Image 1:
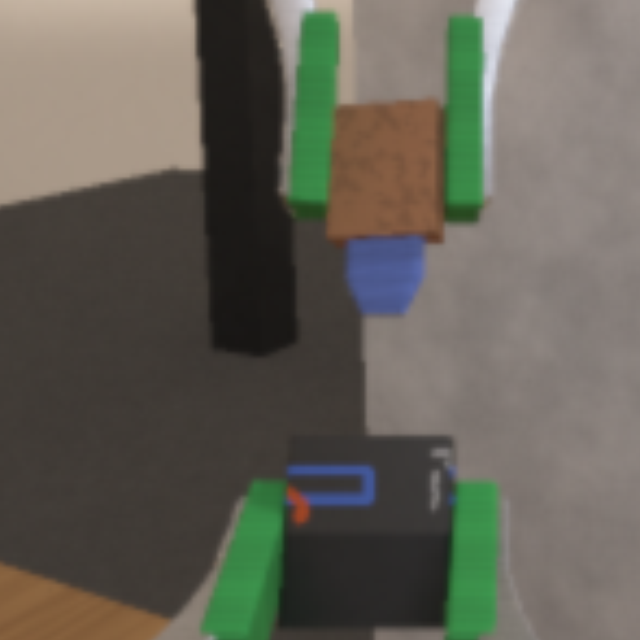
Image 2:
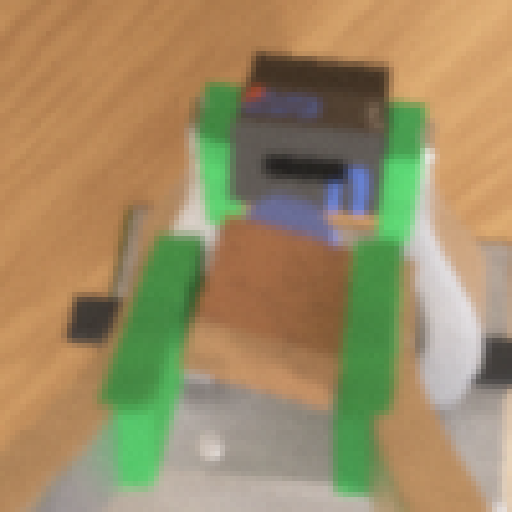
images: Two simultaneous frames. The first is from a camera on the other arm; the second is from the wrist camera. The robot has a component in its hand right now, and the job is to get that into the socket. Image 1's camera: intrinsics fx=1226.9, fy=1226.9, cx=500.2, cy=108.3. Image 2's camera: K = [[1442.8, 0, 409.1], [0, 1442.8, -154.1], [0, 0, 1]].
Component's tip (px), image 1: (383, 314)
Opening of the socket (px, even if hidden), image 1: (375, 442)
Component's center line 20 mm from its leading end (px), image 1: (387, 186)
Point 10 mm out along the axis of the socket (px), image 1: (378, 370)
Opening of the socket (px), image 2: (305, 168)
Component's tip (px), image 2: (294, 204)
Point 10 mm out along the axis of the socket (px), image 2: (299, 204)
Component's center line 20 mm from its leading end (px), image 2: (276, 295)
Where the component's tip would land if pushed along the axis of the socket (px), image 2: (308, 136)
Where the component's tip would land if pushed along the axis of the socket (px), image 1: (378, 447)

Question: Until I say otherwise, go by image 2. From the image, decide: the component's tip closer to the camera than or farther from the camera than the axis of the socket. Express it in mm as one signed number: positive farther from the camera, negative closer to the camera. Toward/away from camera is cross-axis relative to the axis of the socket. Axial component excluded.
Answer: -5.2

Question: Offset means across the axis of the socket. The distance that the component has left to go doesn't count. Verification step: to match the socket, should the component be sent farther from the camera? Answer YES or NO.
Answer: YES

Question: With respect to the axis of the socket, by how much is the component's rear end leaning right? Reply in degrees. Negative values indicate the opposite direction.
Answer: -0.2

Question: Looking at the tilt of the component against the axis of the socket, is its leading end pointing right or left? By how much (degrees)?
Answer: 0.2 deg right

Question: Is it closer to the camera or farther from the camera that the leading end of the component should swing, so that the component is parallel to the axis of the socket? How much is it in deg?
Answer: 1.4 deg farther

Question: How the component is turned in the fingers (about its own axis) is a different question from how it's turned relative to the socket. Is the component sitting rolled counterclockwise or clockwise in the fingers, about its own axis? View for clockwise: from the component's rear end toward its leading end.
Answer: Clockwise

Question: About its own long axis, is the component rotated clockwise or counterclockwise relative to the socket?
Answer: Clockwise

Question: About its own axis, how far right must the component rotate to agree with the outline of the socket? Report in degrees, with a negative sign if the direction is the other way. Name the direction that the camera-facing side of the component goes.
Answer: -11.2

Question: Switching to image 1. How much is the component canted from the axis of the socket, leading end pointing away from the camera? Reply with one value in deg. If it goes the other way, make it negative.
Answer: 1.3
